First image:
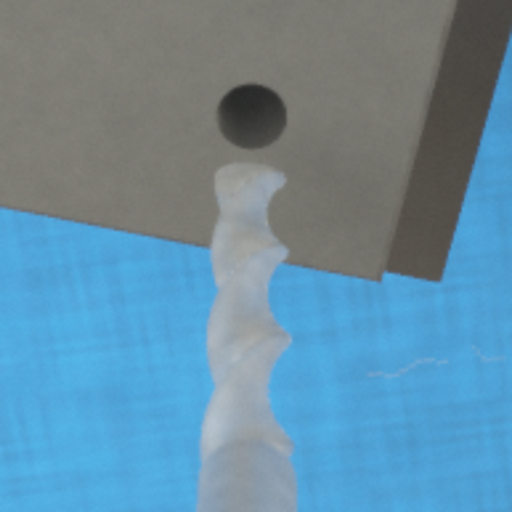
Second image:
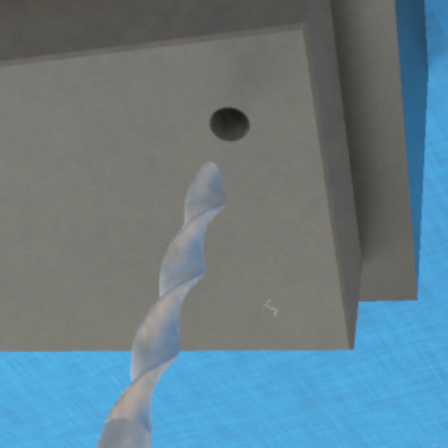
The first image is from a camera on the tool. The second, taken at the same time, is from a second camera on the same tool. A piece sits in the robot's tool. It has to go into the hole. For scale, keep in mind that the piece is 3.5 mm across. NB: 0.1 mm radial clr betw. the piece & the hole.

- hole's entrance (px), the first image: [251, 116]
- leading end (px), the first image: [250, 177]
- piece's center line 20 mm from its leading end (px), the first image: [248, 366]
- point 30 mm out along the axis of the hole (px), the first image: [241, 407]
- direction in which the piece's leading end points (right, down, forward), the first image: [-0.02, -0.36, 0.93]
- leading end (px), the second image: [213, 177]
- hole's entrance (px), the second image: [229, 124]
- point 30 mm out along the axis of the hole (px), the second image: [163, 361]
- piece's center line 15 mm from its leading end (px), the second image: [174, 294]
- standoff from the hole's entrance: 8 mm
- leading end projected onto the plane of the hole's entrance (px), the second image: [228, 124]
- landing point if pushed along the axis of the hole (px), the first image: [252, 115]
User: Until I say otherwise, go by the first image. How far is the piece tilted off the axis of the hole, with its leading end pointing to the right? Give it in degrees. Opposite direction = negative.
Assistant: 0
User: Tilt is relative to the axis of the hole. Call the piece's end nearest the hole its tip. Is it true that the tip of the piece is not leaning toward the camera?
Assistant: Yes
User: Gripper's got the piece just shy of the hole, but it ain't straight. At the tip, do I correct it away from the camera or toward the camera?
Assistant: Toward
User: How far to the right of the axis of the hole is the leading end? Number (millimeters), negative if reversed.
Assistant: 0
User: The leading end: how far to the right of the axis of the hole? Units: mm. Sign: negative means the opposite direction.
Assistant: 0
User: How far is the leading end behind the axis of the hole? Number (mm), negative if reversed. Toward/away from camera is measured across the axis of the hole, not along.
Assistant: 0
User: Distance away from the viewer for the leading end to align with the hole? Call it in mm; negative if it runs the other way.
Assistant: 0
